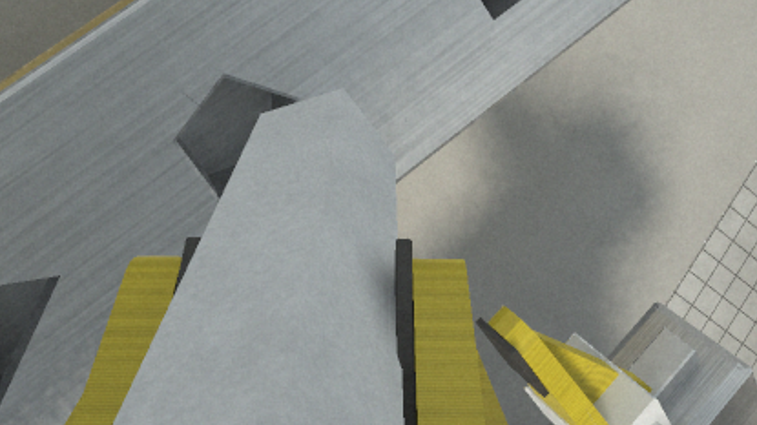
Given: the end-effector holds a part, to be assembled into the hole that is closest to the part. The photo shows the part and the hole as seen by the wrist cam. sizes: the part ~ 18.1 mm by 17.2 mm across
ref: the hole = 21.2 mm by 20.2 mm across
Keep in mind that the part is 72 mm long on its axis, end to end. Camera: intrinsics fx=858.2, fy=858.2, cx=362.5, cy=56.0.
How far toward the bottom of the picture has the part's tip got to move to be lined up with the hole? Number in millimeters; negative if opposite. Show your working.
Tip at (321, 155), hole at (244, 140)
Gap along the axis ≈ 36.5 mm
Pushed straight in, it lands at (271, 118)
Its miss has a component of 20.8 px toward the top of the picture
Scale that way ≈ 5.86 px/mm
Offset = 20.8 / 5.86 = 3.5 mm
Answer: 3.5
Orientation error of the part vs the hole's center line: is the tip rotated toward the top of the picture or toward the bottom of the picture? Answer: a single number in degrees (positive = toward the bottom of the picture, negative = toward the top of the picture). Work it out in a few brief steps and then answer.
Tip at (321, 155)
50 mm back along its center line: (271, 392)
If it were straight, that would be at (480, 274)
The difference has a component of 111.3 px toward the bottom of the picture
At about 13.38 px/mm, that's 111.3 / 13.38 = 8.3 mm
Its back end leans asin(8.3 / 50) = 10° that way, so its tip points toward the top of the picture
Answer: -10
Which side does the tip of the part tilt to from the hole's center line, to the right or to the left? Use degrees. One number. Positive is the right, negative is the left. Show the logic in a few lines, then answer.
Tip at (321, 155)
50 mm back along its center line: (271, 392)
If it were straight, that would be at (480, 274)
The difference has a component of 197.5 px to the left
At about 13.18 px/mm, that's 197.5 / 13.18 = 15.0 mm
Its back end leans asin(15.0 / 50) = 17° that way, so its tip points to the right
Answer: 17
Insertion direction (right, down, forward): [-0.28, -0.06, 0.96]
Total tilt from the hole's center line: 20 degrees
